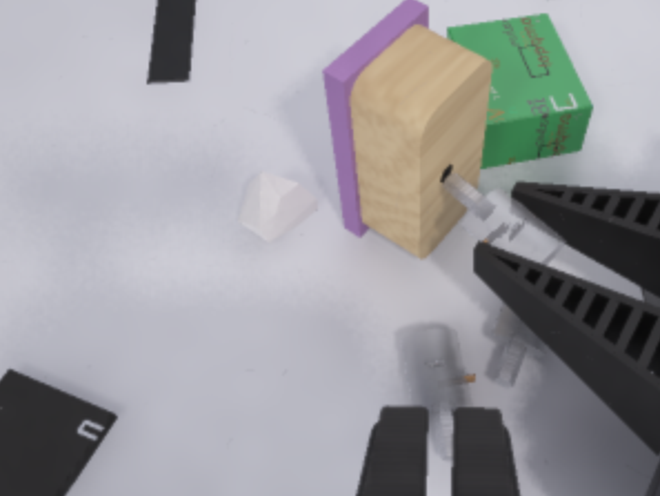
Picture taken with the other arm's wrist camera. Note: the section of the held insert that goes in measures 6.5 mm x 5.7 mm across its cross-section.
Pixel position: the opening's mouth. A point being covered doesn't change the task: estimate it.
[446, 173]
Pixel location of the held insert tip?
[449, 179]
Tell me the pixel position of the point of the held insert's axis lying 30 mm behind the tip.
[525, 243]
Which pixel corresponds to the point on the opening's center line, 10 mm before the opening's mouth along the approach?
[474, 189]
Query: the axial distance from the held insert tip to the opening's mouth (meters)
0.0020 m
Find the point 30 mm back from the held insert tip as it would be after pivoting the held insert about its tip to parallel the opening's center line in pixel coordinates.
[535, 230]
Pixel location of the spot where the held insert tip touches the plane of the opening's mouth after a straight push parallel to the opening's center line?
[443, 176]
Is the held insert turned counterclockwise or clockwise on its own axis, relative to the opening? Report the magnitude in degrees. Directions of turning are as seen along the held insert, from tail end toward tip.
Can't tell exactly from this view: somewhere between 26° clockwise and 21° counterclockwise. A closer look or another angle would help.
